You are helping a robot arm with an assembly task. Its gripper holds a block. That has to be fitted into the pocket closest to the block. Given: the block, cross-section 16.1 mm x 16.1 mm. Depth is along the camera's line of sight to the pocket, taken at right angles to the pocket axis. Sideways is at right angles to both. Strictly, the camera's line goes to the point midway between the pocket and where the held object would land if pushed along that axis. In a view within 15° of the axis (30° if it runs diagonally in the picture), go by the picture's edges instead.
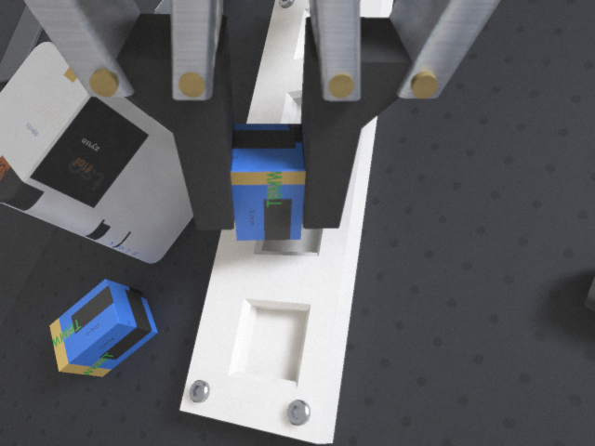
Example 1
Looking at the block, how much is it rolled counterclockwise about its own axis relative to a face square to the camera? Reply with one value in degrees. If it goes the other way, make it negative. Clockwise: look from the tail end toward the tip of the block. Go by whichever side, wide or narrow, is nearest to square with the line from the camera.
0.0
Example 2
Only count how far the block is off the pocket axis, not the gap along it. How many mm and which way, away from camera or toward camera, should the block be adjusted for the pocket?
2.4 mm toward the camera.
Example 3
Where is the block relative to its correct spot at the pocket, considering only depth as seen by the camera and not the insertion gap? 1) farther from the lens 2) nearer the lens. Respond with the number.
1
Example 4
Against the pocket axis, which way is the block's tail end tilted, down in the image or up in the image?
up
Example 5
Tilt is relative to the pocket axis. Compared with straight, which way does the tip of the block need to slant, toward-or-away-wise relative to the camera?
Toward the camera
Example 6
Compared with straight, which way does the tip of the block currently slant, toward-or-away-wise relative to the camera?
Away from the camera
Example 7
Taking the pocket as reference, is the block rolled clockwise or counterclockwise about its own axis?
counterclockwise
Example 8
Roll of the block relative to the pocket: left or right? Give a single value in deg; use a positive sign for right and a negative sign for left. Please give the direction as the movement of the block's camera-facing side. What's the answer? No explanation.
17.3
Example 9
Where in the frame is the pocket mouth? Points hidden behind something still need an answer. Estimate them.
(291, 220)
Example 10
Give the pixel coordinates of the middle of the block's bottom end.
(268, 216)
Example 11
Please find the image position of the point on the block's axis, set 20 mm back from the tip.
(268, 160)
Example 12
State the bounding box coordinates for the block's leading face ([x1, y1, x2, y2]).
[236, 194, 300, 241]
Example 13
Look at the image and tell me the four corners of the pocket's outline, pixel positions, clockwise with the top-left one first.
(270, 192), (324, 190), (314, 250), (258, 249)
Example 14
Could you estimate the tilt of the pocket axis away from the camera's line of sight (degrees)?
35.8°
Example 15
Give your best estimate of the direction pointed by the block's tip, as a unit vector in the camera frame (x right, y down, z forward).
[-0.04, 0.64, 0.77]
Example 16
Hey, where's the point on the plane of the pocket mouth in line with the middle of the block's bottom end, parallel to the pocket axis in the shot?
(279, 224)
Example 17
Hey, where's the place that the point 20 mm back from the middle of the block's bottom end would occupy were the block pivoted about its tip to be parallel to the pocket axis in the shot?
(225, 185)
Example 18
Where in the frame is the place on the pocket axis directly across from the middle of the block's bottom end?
(281, 212)
